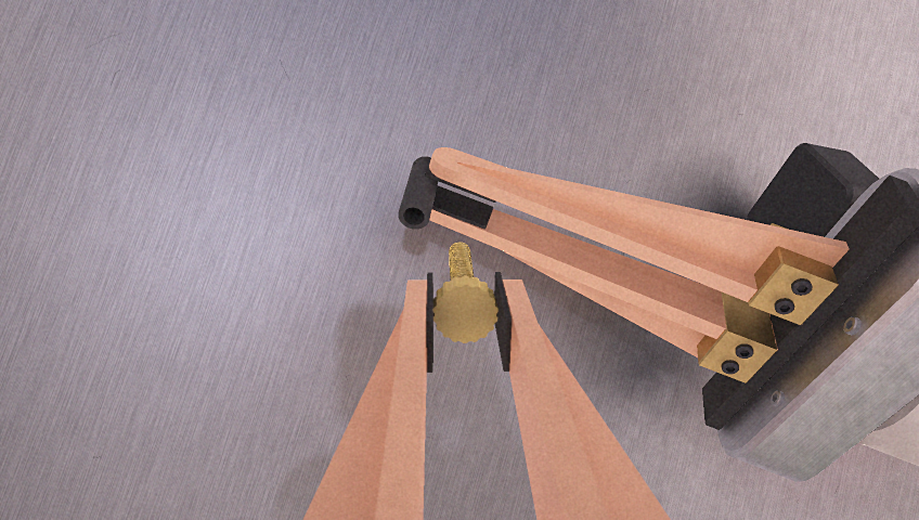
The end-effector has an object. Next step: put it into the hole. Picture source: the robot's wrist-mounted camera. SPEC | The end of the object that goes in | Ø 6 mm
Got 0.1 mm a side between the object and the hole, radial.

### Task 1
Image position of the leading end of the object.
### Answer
(459, 251)

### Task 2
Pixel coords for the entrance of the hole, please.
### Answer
(413, 216)

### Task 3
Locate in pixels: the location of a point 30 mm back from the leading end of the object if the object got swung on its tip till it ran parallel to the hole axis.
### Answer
(447, 330)

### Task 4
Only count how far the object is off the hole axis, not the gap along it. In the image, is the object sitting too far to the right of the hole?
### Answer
Yes

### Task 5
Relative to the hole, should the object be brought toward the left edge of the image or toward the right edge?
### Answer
It should be brought toward the left edge.

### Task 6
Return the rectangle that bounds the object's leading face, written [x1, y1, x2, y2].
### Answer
[449, 241, 469, 261]

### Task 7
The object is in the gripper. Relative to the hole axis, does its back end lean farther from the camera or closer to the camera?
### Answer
closer

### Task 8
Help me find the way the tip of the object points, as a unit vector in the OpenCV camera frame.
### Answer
[-0.04, -0.38, 0.92]

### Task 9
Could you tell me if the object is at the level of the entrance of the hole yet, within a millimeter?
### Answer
no

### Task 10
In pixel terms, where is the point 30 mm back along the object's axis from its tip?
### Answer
(464, 300)

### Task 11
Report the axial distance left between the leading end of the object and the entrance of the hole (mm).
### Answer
12.8 mm

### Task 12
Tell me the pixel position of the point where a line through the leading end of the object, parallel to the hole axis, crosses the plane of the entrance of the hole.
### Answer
(463, 223)

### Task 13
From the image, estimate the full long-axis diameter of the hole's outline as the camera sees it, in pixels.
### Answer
21 px

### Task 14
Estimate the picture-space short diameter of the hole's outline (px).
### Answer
17 px

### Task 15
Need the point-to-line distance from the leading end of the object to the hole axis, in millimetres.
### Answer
14.6 mm
